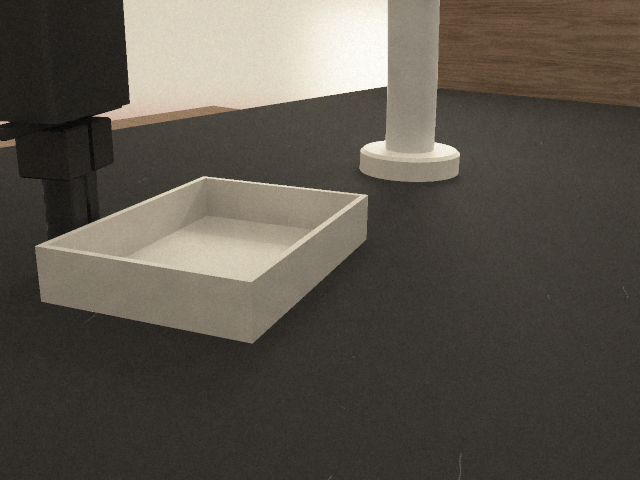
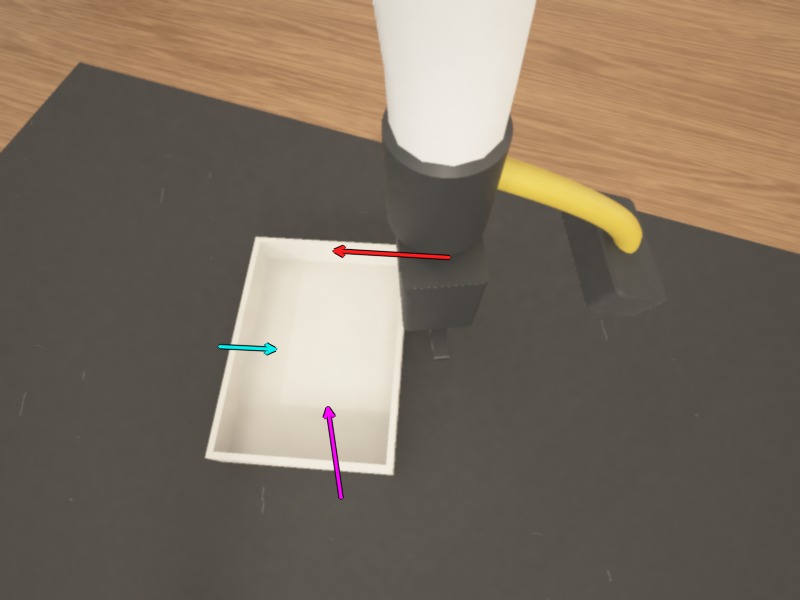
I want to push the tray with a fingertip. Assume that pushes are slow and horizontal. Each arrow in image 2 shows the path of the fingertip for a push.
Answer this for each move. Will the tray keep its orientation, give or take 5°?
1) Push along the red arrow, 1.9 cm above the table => No
